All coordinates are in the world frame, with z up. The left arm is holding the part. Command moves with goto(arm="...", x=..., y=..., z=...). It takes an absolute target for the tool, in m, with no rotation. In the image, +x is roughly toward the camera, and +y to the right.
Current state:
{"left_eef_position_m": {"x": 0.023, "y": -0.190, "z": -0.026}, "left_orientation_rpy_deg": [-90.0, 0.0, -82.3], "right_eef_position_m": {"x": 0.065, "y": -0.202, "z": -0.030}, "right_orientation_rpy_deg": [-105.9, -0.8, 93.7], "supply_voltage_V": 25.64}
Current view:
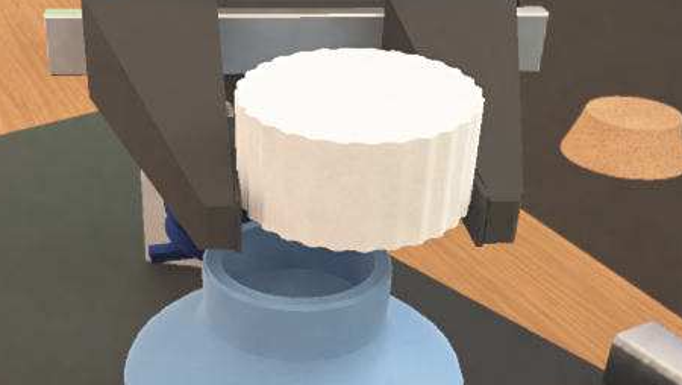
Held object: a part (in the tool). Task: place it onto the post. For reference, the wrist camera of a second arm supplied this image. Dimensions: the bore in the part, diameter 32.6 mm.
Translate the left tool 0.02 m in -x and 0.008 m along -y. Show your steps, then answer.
Now at {"x": 0.023, "y": -0.190, "z": -0.026}
Move by {"x": -0.020, "y": -0.008, "z": 0.000}
x: 0.023 - 0.020 = 0.003
y: -0.190 - 0.008 = -0.198
z: -0.026 + 0.000 = -0.026
Final answer: goto(arm="left", x=0.003, y=-0.198, z=-0.026)
